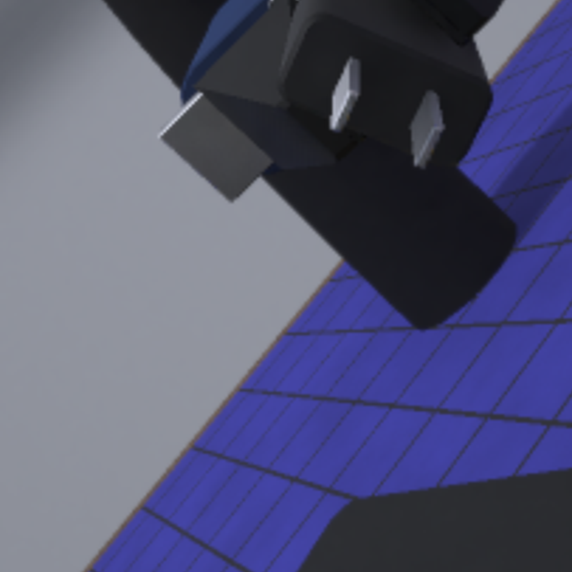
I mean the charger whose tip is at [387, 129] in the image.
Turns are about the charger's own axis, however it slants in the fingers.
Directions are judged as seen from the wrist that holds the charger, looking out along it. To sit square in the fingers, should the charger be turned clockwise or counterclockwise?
counterclockwise
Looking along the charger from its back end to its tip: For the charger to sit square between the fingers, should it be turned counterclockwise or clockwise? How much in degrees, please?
counterclockwise, 21°
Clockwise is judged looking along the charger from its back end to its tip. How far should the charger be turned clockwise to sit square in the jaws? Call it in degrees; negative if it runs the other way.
-21
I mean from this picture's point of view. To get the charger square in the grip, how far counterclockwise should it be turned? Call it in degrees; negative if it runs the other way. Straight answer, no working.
-21
